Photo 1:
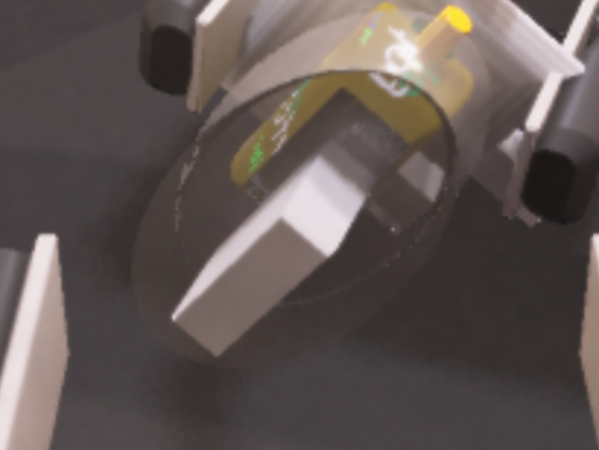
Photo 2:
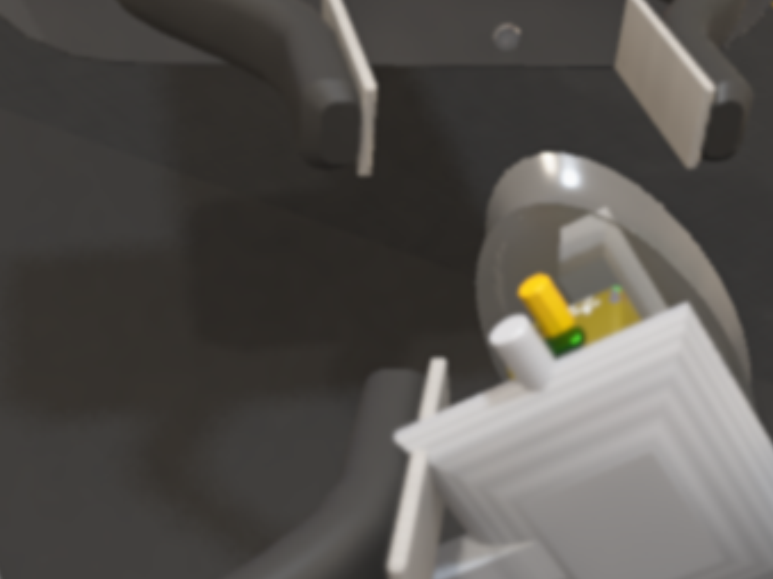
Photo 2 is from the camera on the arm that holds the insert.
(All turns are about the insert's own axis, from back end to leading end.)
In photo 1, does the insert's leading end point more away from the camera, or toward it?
Toward
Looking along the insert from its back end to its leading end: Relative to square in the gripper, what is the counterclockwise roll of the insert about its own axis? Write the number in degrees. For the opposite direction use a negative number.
28
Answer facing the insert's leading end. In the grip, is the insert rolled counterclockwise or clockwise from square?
Clockwise
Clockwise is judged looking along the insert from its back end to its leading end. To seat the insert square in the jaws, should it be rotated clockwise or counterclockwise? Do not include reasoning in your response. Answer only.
Clockwise
